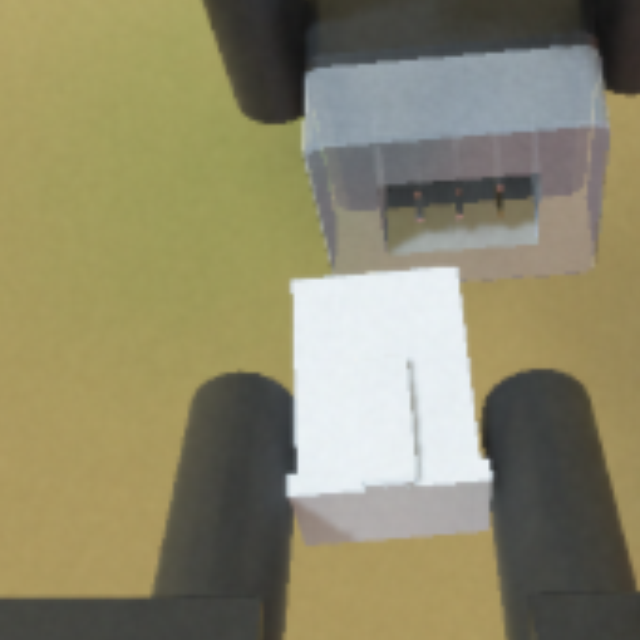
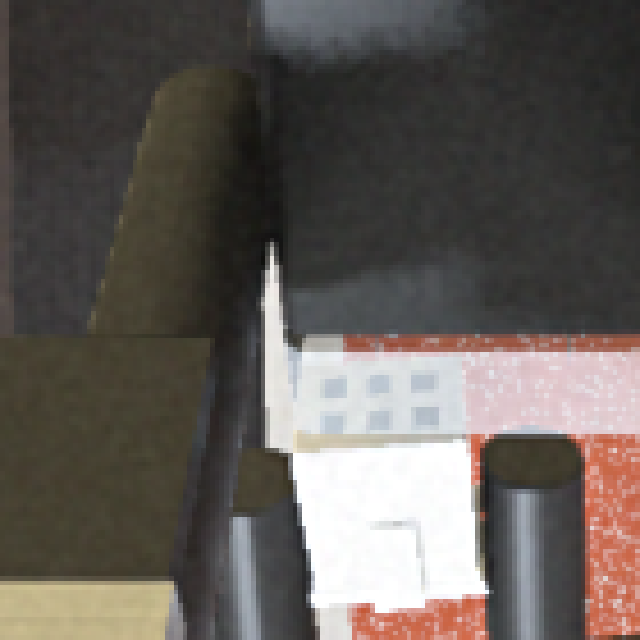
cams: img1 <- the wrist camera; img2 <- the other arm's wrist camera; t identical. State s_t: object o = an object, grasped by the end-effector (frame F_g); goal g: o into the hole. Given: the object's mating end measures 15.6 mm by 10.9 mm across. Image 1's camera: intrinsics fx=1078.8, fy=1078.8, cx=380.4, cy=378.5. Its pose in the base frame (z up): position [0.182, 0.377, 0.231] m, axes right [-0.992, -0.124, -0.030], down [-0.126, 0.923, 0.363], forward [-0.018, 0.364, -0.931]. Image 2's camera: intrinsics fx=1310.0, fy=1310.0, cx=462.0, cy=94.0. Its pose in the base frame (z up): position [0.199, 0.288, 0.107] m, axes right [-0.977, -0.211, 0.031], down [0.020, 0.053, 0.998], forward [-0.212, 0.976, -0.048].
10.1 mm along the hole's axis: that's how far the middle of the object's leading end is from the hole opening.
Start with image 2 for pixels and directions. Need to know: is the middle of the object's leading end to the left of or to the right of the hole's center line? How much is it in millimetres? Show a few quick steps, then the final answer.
Leading end at (379, 402), hole at (472, 325)
Gap along the axis ≈ 10.1 mm
Pushed straight in, it lands at (375, 325)
Its miss has a component of 97.7 px to the left
Scale that way ≈ 11.44 px/mm
Offset = 97.7 / 11.44 = 8.5 mm
So: Left, 8.5 mm
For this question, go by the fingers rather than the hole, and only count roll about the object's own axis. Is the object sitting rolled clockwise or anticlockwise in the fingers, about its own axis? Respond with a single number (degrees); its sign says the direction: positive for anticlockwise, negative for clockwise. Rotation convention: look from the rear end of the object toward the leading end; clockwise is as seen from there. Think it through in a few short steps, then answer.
Across its leading end, its midline runs from (294, 408) to (463, 396)
Square in the fingers, that would run from (294, 412) to (463, 392)
So it's rolled about 3° anticlockwise
So: 3
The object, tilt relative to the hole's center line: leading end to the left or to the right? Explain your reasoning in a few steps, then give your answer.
Leading end at (379, 402)
20 mm back along its center line: (397, 534)
If it were straight, that would be at (386, 534)
The difference has a component of 10.5 px to the right
At about 9.91 px/mm, that's 10.5 / 9.91 = 1.1 mm
Its rear end leans asin(1.1 / 20) = 3° that way, so its leading end points to the left
So: Left
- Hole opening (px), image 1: (459, 216)
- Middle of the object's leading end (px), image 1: (378, 303)
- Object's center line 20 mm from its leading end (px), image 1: (391, 488)
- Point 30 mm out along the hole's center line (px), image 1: (475, 483)
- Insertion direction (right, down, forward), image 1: [-0.01, -0.87, 0.50]
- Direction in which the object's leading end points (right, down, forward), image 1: [-0.06, -0.86, 0.50]
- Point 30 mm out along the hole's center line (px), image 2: (471, 533)
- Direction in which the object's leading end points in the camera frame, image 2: [-0.05, -0.81, -0.59]
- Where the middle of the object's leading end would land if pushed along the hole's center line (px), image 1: (377, 222)
